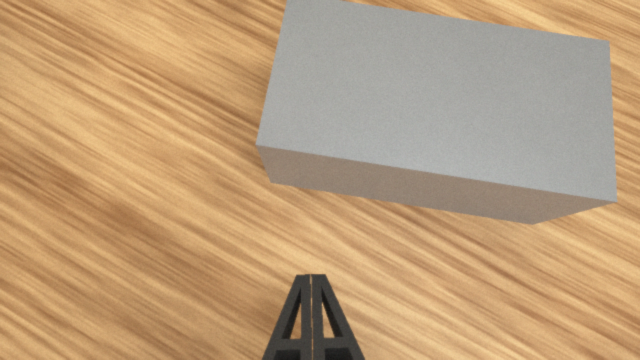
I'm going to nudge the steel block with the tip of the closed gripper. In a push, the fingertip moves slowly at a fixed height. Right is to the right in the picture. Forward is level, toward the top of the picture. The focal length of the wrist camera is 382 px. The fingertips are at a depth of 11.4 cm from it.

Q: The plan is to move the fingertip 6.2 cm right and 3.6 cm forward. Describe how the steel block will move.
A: It slides, and turns counterclockwise by about 15° (seen from above).

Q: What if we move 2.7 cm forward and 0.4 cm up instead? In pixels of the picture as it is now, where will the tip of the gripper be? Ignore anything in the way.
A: [311, 189]

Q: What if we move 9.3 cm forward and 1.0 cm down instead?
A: [312, 31]

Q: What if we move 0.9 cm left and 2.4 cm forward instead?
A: [281, 200]

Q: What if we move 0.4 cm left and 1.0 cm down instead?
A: [297, 280]
